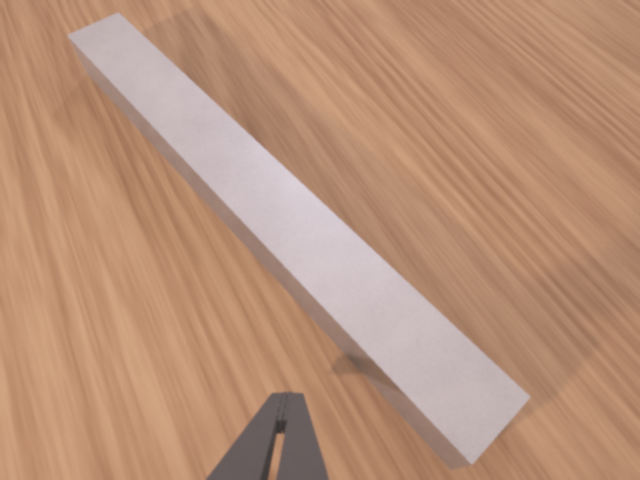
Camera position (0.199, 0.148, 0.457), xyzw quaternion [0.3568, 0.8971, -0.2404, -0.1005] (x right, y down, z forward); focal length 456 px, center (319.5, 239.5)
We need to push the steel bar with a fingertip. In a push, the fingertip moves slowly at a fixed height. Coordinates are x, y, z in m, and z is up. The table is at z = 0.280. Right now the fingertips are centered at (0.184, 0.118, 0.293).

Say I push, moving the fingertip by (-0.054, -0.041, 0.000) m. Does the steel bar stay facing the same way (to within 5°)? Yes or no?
No
